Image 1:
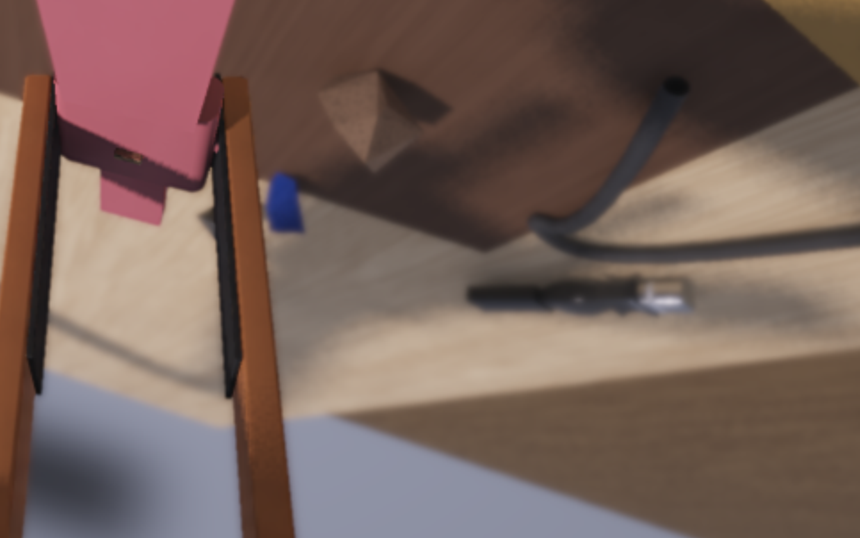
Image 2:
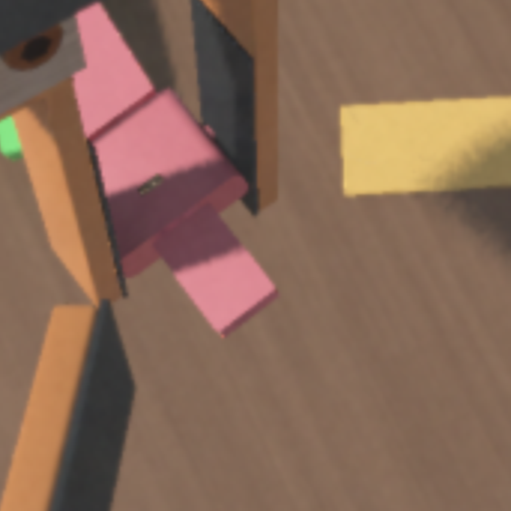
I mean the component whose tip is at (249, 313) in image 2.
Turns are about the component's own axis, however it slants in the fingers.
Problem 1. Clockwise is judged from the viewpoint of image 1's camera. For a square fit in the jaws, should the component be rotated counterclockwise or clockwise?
Counterclockwise
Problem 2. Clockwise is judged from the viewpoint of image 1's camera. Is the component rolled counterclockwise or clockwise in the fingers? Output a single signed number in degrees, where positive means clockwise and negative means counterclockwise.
15
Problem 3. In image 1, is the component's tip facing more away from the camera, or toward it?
Away
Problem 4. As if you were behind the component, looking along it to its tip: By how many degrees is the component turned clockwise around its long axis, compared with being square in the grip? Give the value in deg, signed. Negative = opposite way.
15
